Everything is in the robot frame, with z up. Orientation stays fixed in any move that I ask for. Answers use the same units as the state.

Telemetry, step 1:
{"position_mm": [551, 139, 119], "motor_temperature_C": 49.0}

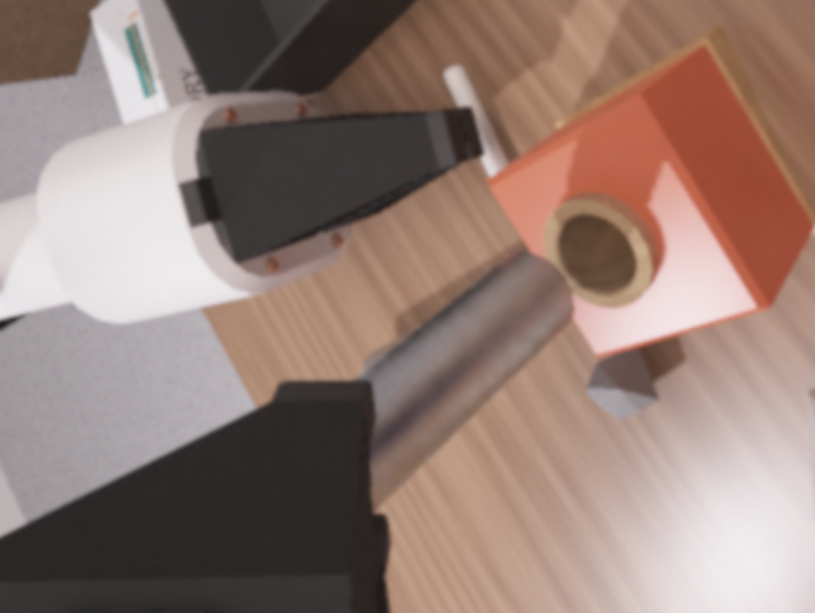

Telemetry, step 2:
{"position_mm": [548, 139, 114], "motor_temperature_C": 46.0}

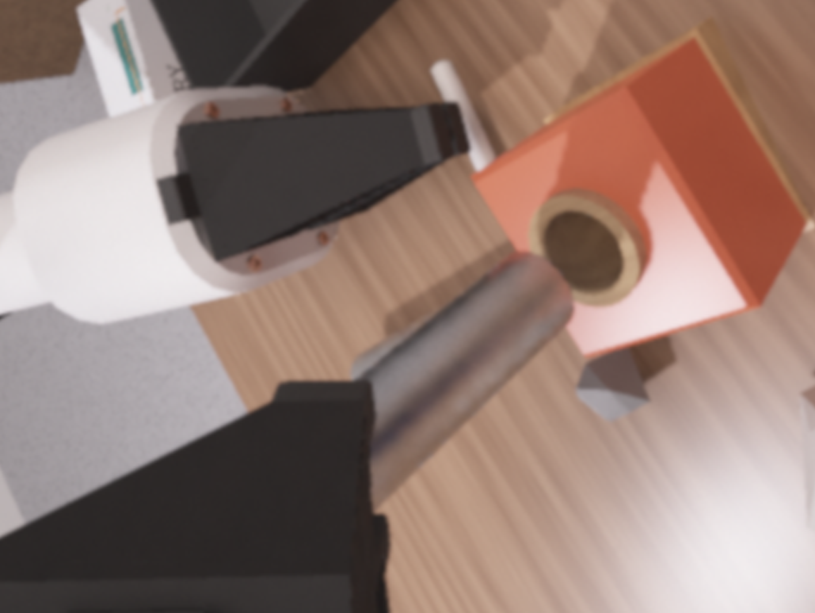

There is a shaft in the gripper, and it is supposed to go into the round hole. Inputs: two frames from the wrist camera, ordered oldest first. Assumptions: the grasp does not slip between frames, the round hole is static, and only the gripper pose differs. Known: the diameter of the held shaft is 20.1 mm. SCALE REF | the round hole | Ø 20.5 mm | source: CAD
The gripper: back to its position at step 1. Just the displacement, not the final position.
[3, 0, 5]
